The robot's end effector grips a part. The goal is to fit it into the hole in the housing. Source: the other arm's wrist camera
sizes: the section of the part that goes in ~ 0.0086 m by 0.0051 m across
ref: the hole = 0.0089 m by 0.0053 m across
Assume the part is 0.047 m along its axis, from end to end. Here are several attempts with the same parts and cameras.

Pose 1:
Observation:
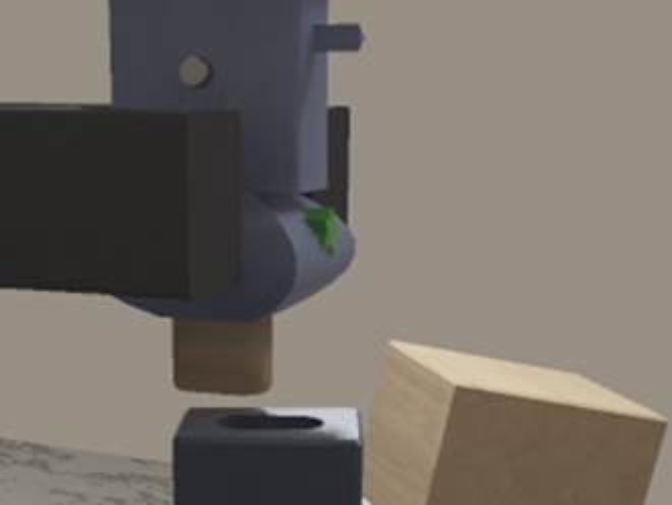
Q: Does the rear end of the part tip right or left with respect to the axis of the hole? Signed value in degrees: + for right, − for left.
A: 0
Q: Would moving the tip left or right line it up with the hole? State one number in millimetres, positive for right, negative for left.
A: +4.0
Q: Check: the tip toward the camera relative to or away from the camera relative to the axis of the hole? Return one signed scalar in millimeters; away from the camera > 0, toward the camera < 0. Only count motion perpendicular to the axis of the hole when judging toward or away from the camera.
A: +6.8
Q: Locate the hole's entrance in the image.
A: (270, 422)

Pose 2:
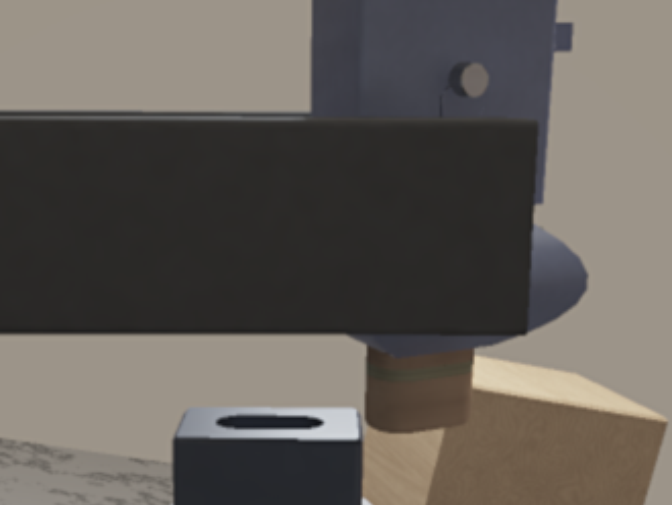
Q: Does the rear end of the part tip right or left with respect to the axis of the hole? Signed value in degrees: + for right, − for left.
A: 0
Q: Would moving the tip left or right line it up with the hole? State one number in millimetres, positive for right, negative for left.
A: -11.7
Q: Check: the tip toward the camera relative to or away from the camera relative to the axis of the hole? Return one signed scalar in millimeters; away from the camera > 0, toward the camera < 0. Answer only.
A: -3.8
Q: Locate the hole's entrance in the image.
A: (270, 422)

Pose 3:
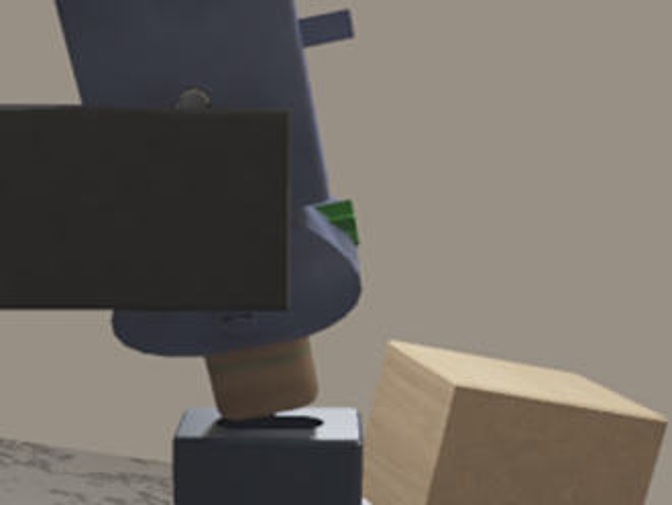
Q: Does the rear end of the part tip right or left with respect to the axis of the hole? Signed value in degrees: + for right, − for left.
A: -12
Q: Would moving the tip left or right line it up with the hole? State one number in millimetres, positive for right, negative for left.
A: +0.1
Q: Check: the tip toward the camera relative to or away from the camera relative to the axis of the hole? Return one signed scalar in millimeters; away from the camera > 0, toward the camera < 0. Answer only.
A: +2.0
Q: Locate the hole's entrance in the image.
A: (270, 422)

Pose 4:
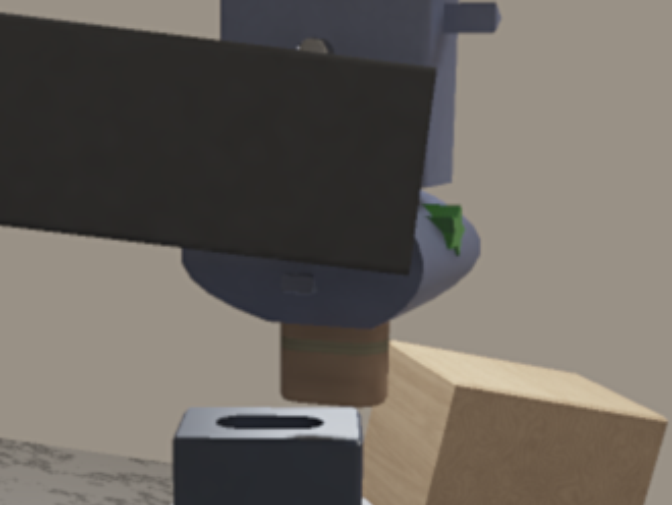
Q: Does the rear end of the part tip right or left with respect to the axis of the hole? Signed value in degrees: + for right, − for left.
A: 0
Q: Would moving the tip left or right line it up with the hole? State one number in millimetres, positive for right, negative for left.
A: -5.1
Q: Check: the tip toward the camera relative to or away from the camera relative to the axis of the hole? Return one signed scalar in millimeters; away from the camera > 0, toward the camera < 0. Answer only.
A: -2.3
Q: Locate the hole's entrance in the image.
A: (270, 422)

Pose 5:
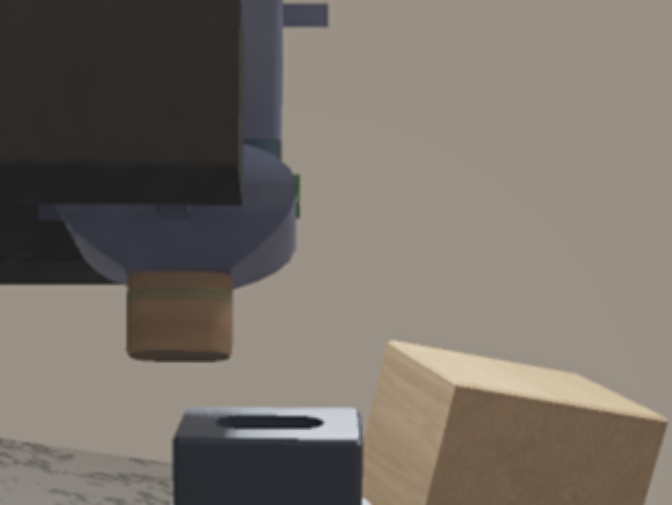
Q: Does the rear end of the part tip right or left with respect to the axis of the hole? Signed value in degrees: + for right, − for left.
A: +1
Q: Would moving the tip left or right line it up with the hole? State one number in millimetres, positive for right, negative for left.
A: +7.3
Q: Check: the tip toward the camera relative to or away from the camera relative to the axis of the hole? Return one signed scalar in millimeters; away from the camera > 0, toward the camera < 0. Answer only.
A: +0.9
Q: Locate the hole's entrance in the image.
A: (270, 422)

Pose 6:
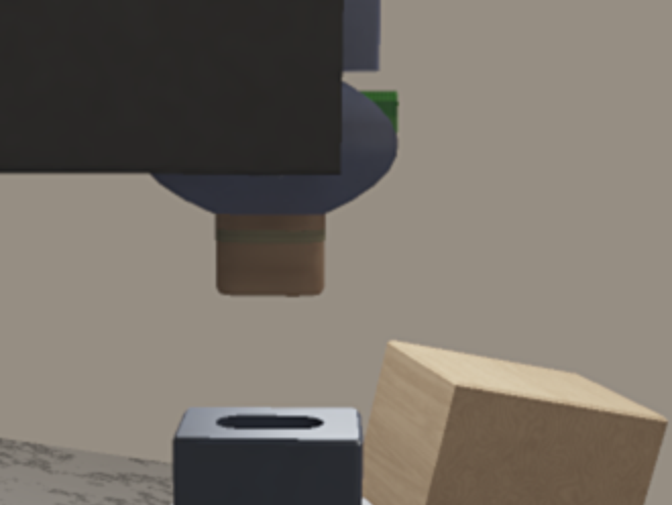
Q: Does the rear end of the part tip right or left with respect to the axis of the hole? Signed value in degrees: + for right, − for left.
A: 0
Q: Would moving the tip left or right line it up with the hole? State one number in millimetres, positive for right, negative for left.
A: 0.0
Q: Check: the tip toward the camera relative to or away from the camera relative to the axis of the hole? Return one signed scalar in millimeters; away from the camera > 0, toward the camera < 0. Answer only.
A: 0.0
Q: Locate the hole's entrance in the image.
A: (270, 422)

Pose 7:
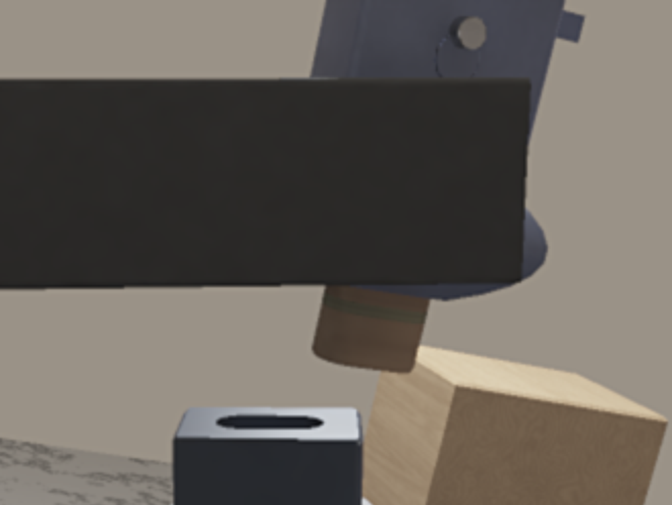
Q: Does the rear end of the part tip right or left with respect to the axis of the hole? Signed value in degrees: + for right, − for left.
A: +12
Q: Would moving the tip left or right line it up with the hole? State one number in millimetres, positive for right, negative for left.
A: -7.4
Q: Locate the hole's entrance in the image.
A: (270, 422)
